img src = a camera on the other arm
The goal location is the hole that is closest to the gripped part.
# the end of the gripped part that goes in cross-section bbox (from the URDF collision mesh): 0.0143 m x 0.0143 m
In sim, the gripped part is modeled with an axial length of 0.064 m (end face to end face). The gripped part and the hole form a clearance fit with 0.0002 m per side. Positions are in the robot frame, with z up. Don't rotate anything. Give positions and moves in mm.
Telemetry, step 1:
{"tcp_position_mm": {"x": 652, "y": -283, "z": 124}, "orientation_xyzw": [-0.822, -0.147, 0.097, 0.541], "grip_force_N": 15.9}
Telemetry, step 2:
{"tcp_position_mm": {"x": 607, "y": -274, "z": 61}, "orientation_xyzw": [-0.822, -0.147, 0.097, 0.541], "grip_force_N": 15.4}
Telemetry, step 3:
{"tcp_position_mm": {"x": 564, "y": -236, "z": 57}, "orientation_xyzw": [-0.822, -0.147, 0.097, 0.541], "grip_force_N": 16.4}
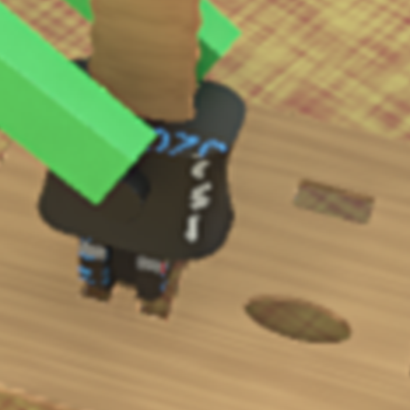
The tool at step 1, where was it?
{"x": 652, "y": -283, "z": 124}
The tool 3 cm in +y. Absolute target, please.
{"x": 564, "y": -206, "z": 57}
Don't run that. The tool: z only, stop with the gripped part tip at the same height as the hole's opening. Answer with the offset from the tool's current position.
{"x": 0, "y": 0, "z": -4}
